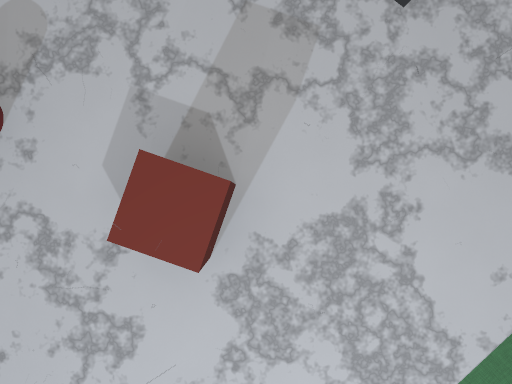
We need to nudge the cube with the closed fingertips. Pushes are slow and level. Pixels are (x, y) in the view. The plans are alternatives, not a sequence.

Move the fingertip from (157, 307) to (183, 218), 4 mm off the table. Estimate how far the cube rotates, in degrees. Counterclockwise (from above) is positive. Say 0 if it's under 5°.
0

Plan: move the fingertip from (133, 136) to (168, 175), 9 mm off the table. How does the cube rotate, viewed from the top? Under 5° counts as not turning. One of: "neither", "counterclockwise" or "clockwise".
clockwise

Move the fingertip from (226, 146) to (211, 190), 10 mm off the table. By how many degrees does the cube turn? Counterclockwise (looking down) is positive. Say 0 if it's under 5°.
-19

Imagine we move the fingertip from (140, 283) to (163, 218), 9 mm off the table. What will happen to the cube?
It slides, and turns clockwise by about 20° (seen from above).

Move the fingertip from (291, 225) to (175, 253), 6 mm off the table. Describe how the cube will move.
It slides, and turns clockwise by about 40° (seen from above).

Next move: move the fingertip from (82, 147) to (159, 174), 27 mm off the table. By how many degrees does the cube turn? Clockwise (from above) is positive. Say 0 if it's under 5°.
17

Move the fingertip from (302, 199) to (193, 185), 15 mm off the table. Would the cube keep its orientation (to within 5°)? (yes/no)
no

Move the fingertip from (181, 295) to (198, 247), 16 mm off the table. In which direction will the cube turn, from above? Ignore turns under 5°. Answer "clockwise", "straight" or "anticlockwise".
anticlockwise

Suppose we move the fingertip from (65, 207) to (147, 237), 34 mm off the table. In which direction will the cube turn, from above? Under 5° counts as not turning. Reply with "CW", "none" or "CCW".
CCW

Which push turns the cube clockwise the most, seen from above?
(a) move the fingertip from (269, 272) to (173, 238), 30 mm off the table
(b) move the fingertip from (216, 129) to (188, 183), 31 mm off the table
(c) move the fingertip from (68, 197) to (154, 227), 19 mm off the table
(a)
